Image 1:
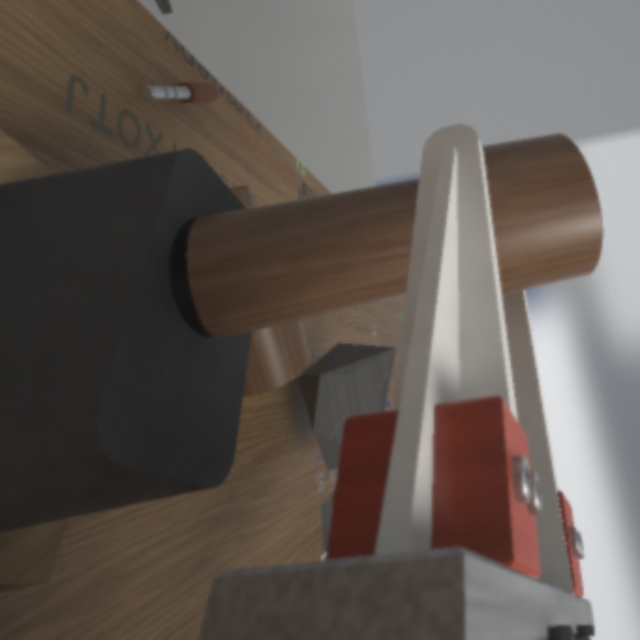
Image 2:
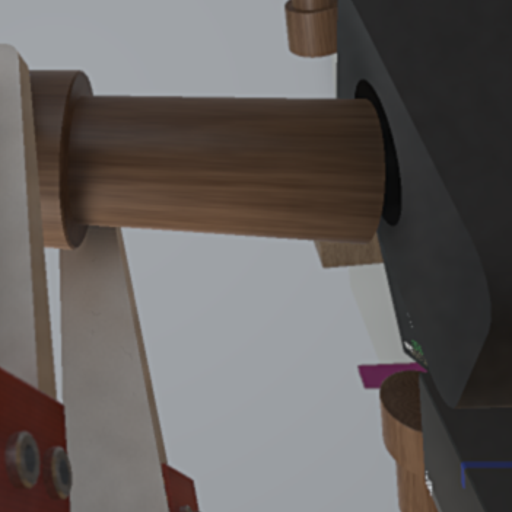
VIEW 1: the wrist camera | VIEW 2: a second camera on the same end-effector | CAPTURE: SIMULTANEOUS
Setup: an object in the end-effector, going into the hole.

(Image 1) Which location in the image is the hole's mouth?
[208, 276]

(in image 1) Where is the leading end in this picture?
[213, 276]

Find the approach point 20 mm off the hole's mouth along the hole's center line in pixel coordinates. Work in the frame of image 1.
[291, 259]

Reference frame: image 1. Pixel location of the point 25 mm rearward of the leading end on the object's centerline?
[323, 254]

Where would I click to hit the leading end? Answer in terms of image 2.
[362, 170]

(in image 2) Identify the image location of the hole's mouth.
[375, 151]

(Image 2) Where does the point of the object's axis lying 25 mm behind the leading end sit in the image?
[229, 165]

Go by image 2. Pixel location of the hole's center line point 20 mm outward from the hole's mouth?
[268, 166]

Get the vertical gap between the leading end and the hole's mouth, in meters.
0.0029

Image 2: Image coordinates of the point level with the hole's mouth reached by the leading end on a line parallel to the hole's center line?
[378, 168]

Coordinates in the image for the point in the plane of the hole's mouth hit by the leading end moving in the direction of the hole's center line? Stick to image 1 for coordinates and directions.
[200, 279]

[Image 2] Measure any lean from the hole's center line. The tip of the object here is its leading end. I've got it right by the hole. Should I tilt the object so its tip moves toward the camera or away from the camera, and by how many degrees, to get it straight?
Tip toward the camera, 3.2°
